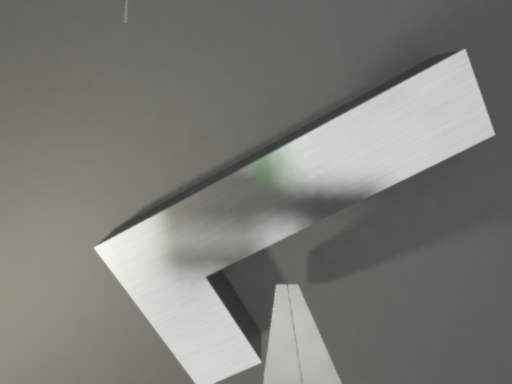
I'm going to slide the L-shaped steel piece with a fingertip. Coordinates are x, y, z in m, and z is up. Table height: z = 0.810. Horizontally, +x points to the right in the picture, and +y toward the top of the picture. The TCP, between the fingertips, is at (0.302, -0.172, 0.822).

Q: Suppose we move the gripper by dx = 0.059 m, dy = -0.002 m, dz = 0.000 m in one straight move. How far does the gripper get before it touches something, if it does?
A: All the way

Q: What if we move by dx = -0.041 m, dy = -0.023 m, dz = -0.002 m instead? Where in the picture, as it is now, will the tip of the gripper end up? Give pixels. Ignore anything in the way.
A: (188, 341)

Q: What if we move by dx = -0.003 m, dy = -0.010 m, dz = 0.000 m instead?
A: (279, 320)
